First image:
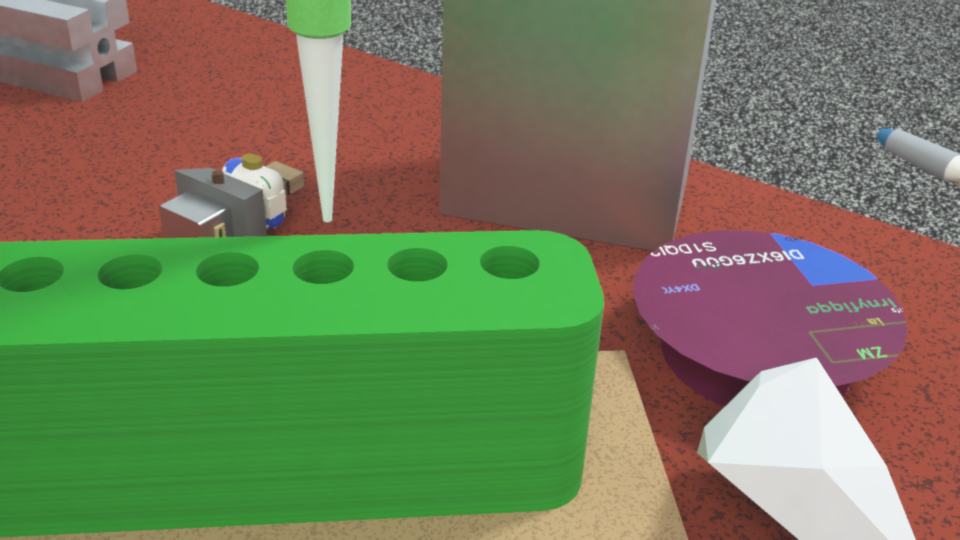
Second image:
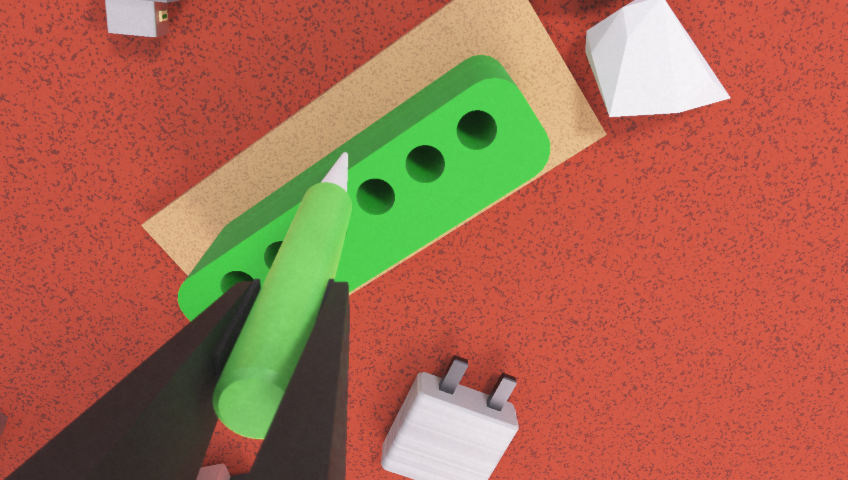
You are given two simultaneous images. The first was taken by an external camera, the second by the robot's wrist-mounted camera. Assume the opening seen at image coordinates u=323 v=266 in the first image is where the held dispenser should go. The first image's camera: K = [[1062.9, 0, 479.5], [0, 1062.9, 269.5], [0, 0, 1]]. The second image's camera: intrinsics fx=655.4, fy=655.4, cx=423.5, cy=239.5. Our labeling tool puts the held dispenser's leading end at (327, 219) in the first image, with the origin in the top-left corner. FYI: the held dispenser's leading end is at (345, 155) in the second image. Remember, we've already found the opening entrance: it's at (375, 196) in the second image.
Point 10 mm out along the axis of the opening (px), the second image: (373, 209)

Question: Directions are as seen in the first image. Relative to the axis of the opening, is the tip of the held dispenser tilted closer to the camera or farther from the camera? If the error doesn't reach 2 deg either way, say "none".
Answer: none

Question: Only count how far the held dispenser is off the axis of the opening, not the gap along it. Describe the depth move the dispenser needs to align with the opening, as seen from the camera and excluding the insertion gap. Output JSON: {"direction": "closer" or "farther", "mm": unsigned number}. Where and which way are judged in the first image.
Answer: {"direction": "closer", "mm": 15.3}
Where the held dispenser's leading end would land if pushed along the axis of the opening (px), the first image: (327, 223)
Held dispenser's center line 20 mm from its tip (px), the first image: (323, 129)

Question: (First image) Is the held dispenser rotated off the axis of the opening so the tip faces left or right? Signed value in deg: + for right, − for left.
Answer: -1

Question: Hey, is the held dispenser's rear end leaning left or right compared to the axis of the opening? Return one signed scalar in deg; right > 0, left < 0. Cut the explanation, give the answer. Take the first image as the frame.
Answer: 1
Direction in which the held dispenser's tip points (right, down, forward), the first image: [-0.05, 0.82, 0.56]
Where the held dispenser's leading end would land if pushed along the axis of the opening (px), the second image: (345, 154)
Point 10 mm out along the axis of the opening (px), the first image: (320, 221)
